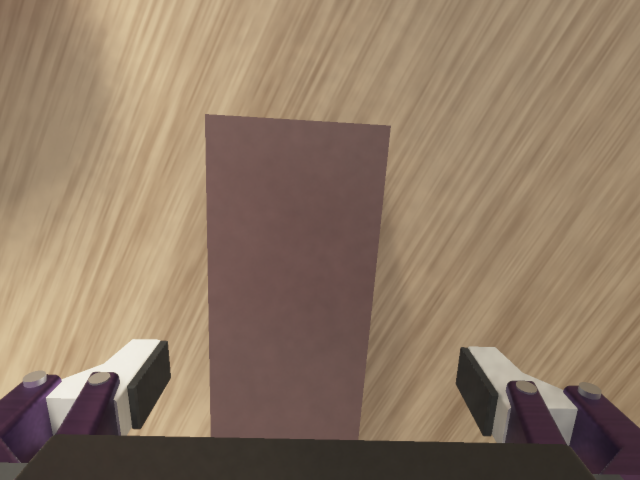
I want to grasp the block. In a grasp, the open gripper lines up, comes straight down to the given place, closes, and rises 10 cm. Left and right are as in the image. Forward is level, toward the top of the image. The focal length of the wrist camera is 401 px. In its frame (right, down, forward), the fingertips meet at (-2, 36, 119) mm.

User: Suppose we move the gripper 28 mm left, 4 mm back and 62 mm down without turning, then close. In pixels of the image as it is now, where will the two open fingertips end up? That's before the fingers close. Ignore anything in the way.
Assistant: (157, 290) and (347, 294)

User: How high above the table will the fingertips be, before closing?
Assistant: 21 mm

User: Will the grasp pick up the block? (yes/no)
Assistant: no
